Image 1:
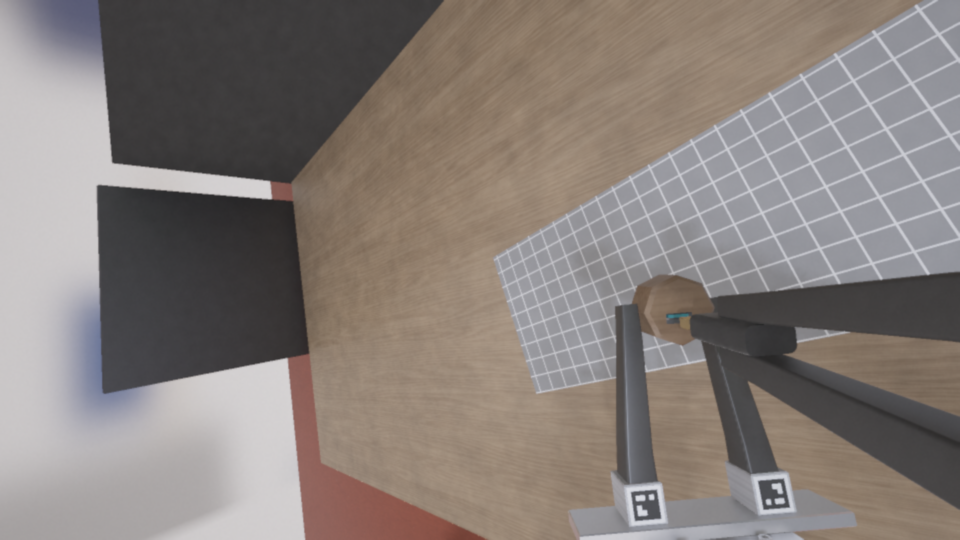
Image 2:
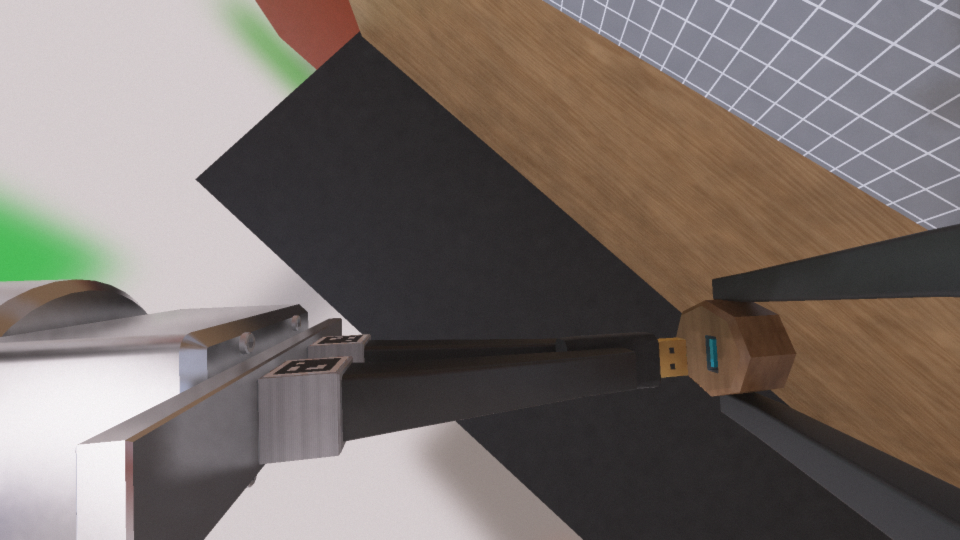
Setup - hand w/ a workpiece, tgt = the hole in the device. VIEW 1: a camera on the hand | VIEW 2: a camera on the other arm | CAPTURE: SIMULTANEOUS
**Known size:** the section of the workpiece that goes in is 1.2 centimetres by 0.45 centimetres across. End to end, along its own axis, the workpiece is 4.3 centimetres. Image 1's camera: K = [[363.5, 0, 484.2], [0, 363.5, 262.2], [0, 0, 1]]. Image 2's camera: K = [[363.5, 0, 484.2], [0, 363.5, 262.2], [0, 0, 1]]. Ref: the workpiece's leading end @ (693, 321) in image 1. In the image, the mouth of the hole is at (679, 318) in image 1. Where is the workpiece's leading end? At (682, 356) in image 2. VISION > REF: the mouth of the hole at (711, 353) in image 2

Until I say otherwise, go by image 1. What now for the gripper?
It's lined up and straight, so slide it straight in.
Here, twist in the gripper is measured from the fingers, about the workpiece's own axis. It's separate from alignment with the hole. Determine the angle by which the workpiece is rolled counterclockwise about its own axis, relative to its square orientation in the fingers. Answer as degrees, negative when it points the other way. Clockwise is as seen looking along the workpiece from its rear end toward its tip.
2
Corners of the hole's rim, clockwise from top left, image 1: (665, 313), (691, 311), (692, 322), (666, 324)
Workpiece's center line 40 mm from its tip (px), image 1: (762, 337)
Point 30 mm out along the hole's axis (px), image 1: (721, 327)
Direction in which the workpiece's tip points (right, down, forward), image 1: [-0.01, 0.02, 1.00]
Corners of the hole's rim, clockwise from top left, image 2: (705, 334), (716, 336), (718, 373), (707, 370)
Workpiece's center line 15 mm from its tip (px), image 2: (642, 359)
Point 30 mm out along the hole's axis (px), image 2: (632, 359)
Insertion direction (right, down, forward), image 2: [0.99, -0.03, 0.17]
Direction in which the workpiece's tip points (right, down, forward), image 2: [0.99, -0.03, 0.17]
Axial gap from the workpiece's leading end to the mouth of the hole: 11 mm
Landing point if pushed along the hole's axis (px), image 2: (711, 353)
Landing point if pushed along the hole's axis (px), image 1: (679, 318)
